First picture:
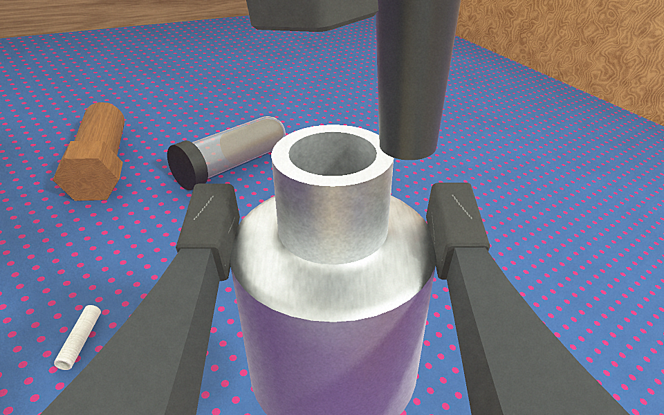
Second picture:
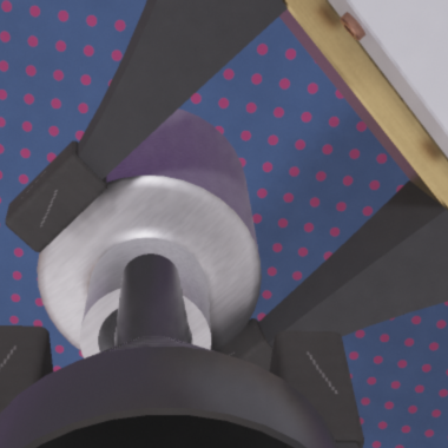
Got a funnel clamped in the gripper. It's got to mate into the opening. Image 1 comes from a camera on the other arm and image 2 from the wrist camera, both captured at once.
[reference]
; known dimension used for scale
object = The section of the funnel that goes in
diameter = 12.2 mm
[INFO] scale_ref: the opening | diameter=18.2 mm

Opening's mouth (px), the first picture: [332, 152]
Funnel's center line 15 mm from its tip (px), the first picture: [413, 59]
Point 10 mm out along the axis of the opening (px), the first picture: [332, 107]
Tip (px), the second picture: [150, 279]
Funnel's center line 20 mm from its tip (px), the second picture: [153, 344]
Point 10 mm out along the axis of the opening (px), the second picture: [143, 372]
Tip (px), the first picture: [407, 144]
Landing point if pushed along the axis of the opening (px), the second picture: [152, 253]
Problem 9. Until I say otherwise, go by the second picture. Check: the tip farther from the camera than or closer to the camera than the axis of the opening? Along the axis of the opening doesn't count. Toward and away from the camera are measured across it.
Closer
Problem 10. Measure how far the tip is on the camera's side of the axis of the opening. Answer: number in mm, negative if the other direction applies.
+18.9
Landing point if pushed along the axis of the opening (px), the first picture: [403, 190]
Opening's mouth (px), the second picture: [145, 342]
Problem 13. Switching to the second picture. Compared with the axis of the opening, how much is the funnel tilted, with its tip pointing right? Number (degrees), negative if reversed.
-2.8
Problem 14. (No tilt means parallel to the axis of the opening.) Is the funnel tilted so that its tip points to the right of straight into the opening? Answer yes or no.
no
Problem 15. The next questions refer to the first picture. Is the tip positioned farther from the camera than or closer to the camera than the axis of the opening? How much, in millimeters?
12.8 mm closer
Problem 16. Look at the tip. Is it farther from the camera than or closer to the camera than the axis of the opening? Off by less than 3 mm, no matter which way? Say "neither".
Closer
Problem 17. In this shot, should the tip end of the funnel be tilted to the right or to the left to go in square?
It should be tilted to the left.
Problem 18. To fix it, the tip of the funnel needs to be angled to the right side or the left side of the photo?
It needs to be angled to the left side.
